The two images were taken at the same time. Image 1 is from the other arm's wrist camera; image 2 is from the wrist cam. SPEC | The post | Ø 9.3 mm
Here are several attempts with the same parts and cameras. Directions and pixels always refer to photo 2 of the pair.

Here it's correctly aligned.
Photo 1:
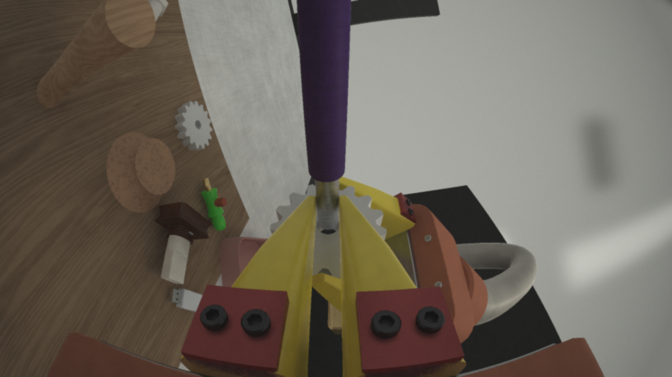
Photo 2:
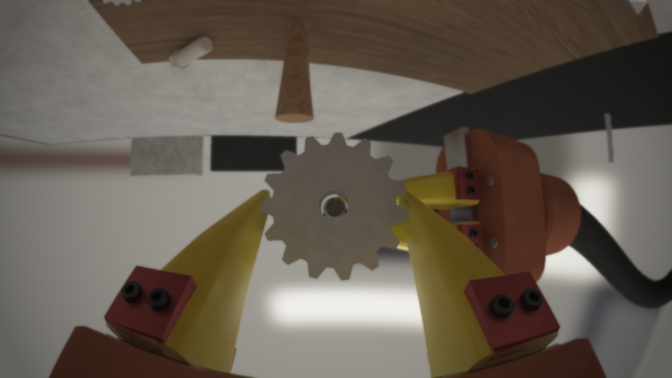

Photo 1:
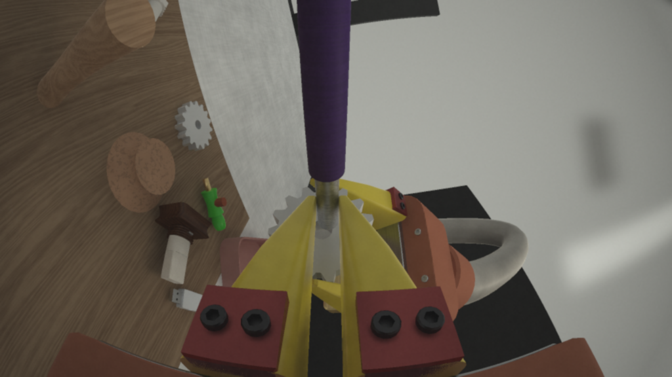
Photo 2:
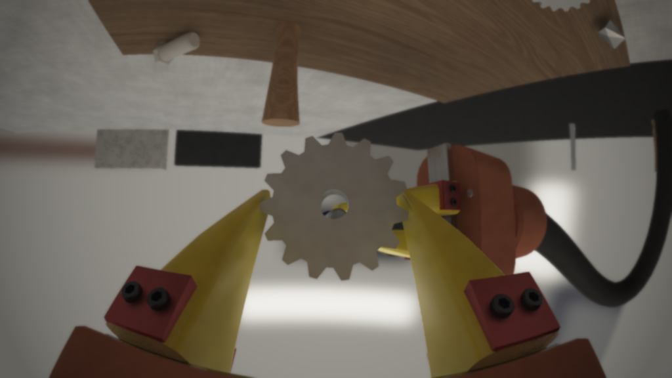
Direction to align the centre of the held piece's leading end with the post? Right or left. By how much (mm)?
Right, 3.3 mm

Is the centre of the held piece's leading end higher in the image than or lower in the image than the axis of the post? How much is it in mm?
Higher, 3.4 mm
